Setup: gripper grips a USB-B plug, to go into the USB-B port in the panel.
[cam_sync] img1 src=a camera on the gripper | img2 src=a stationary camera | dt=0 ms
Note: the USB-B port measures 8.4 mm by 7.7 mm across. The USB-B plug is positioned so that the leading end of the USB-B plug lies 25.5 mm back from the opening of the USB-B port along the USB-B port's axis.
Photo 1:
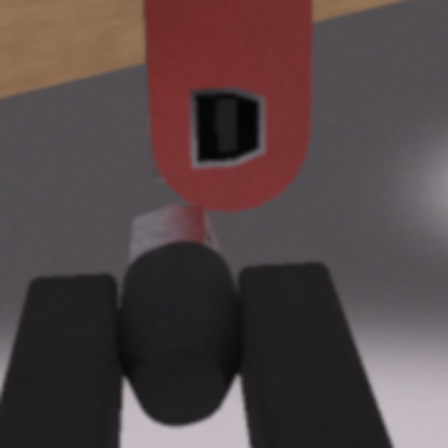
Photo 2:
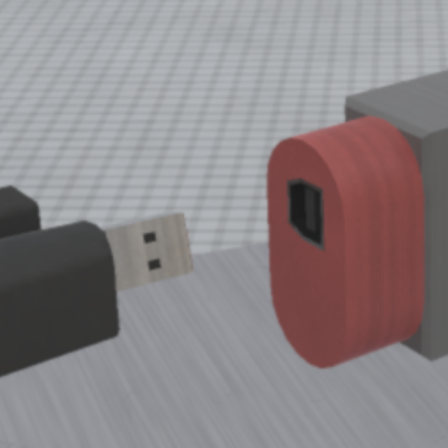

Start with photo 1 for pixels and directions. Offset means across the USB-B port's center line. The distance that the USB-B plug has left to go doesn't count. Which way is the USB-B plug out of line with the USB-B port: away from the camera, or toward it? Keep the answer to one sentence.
It is out of line away from the camera.

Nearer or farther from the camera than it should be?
farther

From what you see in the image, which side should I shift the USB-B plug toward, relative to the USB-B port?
The right

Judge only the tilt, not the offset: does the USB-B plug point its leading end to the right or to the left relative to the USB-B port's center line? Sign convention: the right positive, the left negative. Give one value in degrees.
1

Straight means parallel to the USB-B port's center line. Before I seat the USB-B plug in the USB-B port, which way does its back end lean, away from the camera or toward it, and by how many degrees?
Away from the camera, by 4 degrees.

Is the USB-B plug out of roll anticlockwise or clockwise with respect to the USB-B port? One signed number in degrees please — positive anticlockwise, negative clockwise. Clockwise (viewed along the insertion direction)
18

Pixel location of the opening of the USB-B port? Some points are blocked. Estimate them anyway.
x=227, y=127

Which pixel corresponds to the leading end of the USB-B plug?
x=179, y=239

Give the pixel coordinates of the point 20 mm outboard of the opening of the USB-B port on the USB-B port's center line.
x=236, y=177

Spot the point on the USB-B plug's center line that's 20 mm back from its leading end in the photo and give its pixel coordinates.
x=179, y=330

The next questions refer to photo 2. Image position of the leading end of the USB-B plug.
x=175, y=241

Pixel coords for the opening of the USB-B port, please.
x=305, y=210

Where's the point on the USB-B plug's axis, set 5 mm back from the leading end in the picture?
x=142, y=249

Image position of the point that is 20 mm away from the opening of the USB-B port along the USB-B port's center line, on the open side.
x=187, y=246

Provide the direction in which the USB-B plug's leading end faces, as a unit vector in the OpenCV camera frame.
[0.79, -0.17, 0.59]

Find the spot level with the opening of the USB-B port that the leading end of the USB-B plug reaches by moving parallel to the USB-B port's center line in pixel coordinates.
x=331, y=194

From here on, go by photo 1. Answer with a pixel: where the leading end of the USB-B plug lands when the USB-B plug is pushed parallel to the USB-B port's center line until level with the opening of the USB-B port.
x=176, y=167

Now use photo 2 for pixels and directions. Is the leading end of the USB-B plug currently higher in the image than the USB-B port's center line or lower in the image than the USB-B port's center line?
higher

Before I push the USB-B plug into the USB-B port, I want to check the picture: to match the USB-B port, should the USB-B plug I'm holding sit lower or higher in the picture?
lower
